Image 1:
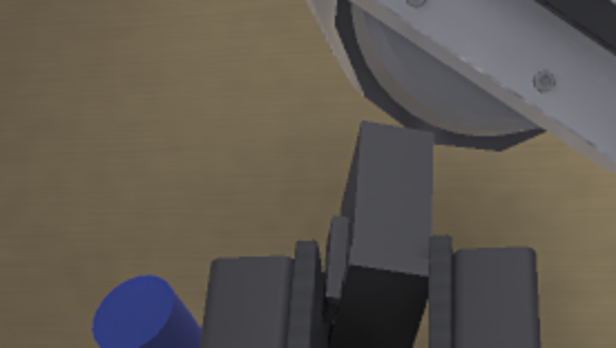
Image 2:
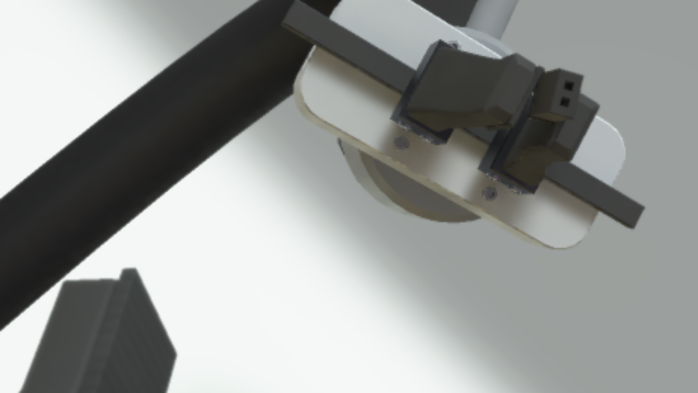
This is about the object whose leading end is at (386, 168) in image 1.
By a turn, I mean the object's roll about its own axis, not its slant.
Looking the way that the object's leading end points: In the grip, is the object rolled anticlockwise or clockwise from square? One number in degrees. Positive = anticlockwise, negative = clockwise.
-16
